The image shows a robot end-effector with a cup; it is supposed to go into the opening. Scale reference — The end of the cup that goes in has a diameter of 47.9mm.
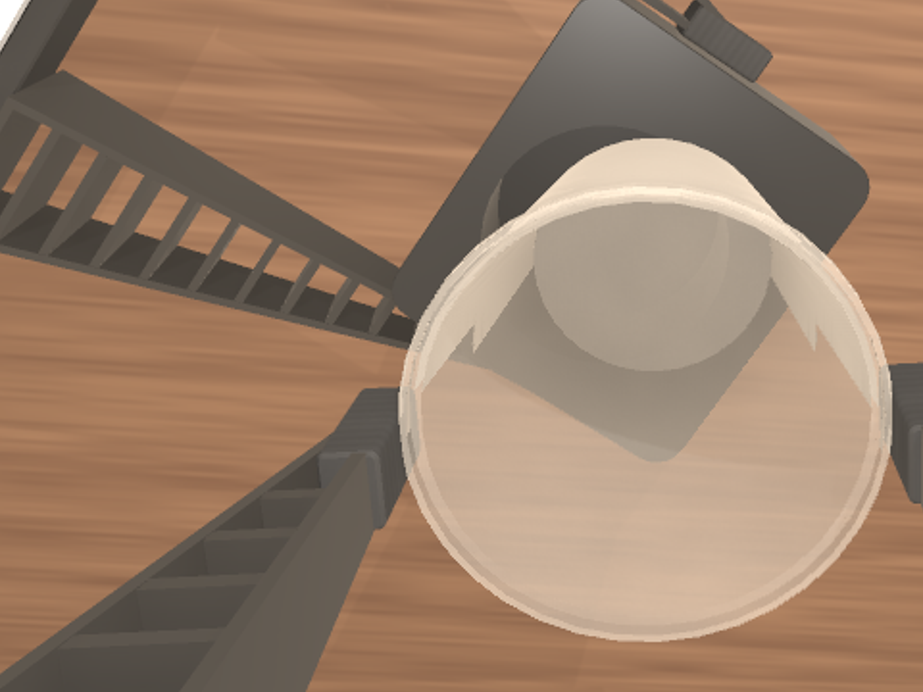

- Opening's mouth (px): (605, 247)
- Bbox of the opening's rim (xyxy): [481, 126, 728, 362]
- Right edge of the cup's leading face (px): (775, 261)
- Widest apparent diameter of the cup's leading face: 247 px
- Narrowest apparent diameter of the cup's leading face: 233 px
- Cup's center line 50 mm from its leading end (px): (649, 366)
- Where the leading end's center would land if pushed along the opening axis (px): (652, 243)
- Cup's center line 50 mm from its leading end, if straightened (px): (658, 363)

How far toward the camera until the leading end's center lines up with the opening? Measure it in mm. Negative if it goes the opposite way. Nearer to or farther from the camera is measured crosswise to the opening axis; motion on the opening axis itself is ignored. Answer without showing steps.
-1

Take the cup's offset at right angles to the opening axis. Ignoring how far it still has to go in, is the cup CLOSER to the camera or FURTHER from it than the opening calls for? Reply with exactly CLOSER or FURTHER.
CLOSER
